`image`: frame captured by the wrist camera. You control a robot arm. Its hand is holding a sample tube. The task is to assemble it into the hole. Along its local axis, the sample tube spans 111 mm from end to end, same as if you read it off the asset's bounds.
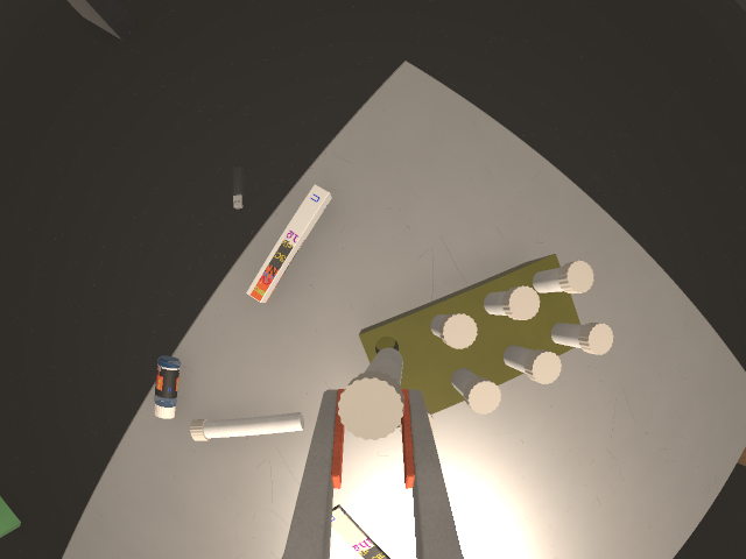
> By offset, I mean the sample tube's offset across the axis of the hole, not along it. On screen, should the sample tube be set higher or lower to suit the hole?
higher
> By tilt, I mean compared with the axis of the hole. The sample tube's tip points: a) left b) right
b
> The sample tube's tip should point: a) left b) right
a
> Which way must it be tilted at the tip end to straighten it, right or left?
left
